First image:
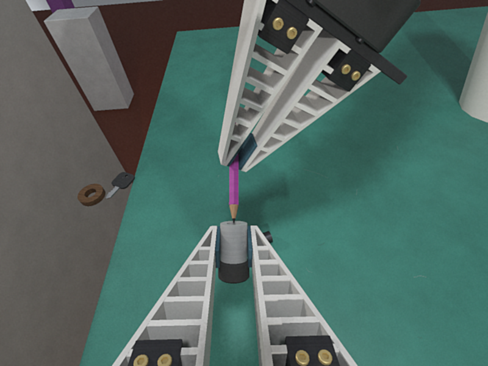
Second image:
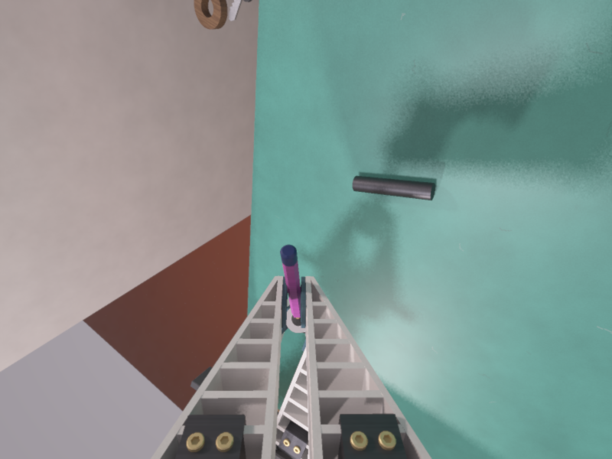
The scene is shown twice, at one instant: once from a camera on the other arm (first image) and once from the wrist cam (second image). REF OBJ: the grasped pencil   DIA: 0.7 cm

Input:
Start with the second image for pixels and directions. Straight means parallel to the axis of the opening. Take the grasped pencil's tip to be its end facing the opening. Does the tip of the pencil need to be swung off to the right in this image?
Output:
Yes.
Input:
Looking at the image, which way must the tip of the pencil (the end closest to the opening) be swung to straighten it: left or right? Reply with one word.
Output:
right
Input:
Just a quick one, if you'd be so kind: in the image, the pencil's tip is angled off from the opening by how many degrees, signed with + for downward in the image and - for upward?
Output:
+19°
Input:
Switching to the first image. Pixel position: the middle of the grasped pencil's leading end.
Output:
(233, 223)
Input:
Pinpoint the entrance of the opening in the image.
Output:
(233, 223)
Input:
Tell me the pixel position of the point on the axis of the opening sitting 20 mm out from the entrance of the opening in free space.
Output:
(233, 192)
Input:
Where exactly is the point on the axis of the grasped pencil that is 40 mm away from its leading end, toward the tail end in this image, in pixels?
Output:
(233, 165)
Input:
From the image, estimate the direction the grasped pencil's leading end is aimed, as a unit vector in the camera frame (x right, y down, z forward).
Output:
[0.01, 0.94, -0.34]
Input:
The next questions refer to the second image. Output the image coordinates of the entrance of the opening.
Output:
(298, 318)
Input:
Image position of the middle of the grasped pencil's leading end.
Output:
(298, 318)
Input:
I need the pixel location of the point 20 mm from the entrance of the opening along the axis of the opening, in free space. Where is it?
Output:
(290, 319)
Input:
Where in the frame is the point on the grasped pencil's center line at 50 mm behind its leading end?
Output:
(293, 286)
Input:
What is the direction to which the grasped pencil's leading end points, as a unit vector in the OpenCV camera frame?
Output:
[0.03, 0.55, 0.83]
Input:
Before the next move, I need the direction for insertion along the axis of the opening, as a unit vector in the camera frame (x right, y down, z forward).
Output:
[0.21, 0.24, 0.95]
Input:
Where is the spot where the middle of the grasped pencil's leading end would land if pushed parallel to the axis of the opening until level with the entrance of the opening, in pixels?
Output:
(298, 318)
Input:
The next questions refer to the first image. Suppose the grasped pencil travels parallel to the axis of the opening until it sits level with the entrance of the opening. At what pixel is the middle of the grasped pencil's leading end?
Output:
(233, 223)
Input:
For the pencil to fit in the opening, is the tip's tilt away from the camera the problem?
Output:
No
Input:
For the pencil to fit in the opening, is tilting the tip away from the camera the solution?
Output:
Yes
